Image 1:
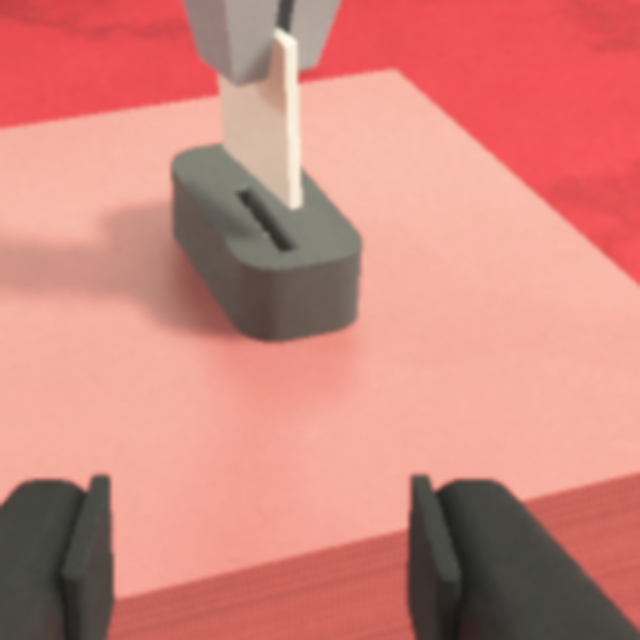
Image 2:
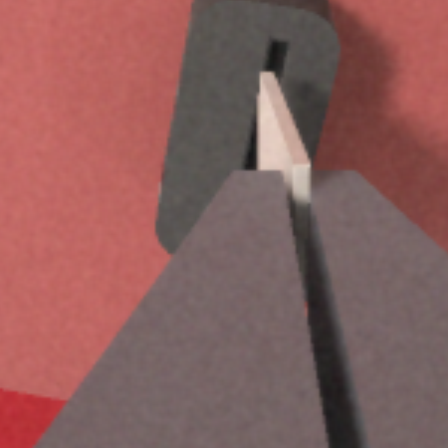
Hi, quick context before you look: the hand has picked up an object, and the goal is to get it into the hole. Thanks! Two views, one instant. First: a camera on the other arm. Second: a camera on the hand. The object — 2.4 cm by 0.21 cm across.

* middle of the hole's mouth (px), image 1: (263, 217)
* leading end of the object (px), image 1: (261, 176)
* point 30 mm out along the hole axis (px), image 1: (266, 61)
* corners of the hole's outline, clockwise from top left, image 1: (233, 188), (247, 186), (295, 247), (281, 250)
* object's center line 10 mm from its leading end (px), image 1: (258, 128)
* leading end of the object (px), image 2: (264, 143)
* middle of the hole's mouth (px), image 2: (265, 112)
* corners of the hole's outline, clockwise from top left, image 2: (272, 41), (289, 44), (259, 177), (243, 175)
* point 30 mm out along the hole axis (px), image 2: (272, 214)
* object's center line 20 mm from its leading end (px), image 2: (285, 204)
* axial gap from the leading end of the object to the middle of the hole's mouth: 7.3 mm
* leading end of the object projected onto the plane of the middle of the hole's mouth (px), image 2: (263, 121)
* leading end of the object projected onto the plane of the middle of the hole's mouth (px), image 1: (260, 212)
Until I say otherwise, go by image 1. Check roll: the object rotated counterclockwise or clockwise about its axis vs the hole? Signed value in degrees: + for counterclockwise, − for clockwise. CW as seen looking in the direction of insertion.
10
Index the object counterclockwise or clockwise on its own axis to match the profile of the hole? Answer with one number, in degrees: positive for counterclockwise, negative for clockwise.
-10
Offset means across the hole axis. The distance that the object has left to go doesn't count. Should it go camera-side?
Yes.
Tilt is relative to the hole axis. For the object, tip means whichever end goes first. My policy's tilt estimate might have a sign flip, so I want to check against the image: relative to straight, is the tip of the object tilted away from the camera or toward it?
The tip is tilted away from the camera.
